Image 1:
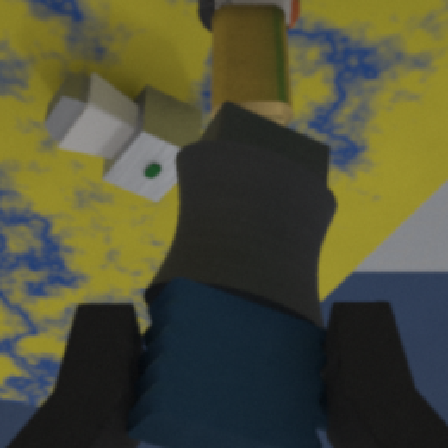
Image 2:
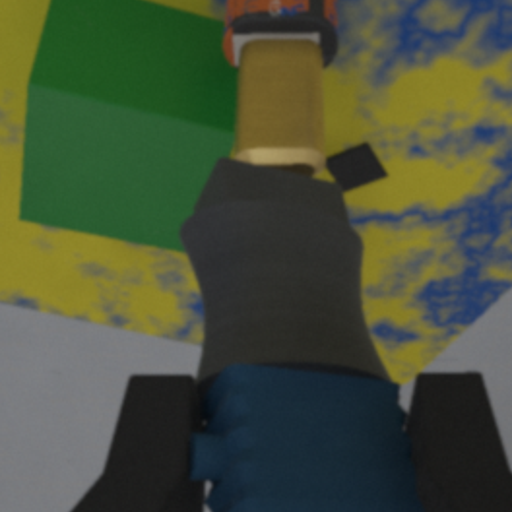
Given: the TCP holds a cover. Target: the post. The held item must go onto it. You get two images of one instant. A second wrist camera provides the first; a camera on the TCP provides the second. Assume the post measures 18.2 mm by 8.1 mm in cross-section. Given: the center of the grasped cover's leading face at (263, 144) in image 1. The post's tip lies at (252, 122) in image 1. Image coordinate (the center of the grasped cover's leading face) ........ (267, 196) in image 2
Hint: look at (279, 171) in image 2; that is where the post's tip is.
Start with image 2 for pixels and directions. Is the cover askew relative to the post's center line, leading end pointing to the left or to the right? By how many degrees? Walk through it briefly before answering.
Leading end at (267, 196)
50 mm back along its center line: (305, 432)
If it were straight, that would be at (261, 434)
The difference has a component of 43.8 px to the right
At about 6.4 px/mm, that's 43.8 / 6.4 = 6.8 mm
Its rear end leans asin(6.8 / 50) = 8° that way, so its leading end points to the left
Answer: 8° left
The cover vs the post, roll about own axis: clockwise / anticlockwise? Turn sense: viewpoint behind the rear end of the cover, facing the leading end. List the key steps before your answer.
Across its leading end, its midline runs from (204, 183) to (325, 209)
Matched to the post, that would run from (201, 204) to (332, 189)
So it's rolled about 26° clockwise
Answer: clockwise
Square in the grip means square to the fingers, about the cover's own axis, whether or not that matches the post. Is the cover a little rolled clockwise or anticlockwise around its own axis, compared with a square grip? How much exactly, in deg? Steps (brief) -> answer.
Across its leading end, its midline runs from (204, 183) to (325, 209)
Square in the fingers, that would run from (201, 204) to (332, 189)
So it's rolled about 26° clockwise
Answer: 26° clockwise
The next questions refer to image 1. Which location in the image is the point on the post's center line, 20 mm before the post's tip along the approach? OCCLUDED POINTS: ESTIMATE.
(254, 193)
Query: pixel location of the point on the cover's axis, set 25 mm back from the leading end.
(249, 238)
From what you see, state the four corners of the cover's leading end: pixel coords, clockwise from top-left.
(225, 98), (332, 146), (297, 185), (196, 142)
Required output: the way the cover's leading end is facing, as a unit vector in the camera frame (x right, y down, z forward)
[0.14, -0.82, 0.55]
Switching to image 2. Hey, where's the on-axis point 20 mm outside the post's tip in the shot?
(278, 251)
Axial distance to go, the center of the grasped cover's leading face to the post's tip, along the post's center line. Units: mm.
6.6 mm
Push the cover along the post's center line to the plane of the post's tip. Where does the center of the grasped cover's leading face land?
(267, 171)
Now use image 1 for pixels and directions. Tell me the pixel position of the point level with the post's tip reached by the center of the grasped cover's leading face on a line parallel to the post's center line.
(262, 121)
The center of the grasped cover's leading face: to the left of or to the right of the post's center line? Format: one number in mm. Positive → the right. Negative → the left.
2.2
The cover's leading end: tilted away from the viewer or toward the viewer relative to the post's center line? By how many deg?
1° away
